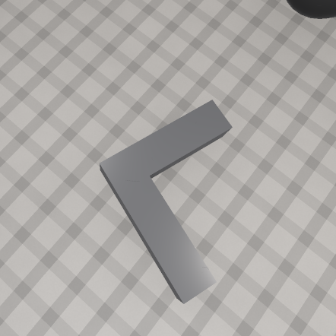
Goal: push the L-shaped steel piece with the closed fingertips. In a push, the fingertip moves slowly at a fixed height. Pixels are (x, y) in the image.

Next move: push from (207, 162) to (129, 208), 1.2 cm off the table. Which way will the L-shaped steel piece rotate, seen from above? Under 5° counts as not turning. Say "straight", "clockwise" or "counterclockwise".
straight

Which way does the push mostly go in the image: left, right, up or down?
left
